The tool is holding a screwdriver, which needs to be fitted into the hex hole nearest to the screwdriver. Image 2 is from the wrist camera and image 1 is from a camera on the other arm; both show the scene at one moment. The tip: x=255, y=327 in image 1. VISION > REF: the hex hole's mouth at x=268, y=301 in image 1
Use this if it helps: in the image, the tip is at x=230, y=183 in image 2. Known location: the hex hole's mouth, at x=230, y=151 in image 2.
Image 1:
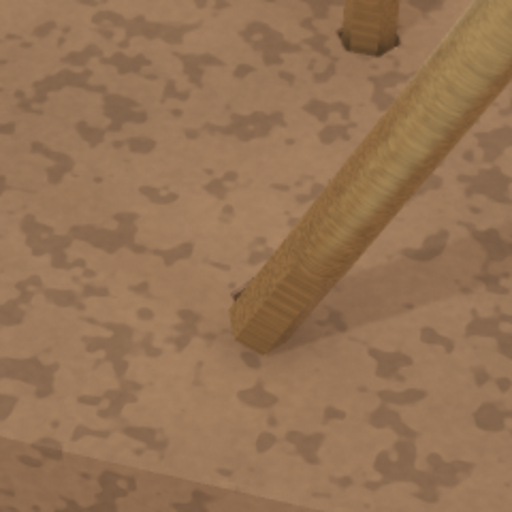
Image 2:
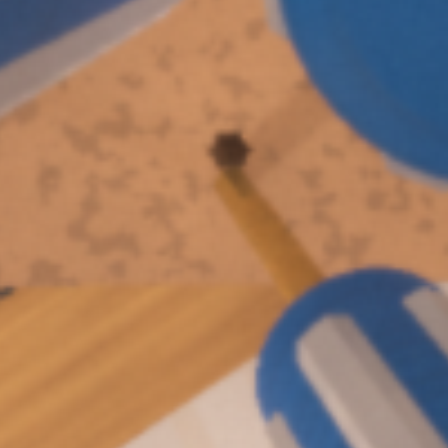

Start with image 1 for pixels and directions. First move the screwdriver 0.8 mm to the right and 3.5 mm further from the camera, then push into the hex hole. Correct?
Not yet. Swing the screwdriver's back end 22° to the left and 12° further from the camera, pivoting on its tip. Then make that move, and push it straight in.
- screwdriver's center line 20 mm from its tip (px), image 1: x=388, y=166
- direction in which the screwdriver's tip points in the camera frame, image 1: [-0.42, 0.58, 0.70]
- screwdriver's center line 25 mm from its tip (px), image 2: x=291, y=267
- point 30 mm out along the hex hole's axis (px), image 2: x=170, y=224
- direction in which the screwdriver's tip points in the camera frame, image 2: [-0.45, -0.39, 0.81]
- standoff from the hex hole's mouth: 0.9 mm
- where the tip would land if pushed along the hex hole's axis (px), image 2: x=232, y=181
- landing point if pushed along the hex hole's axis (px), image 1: x=255, y=337
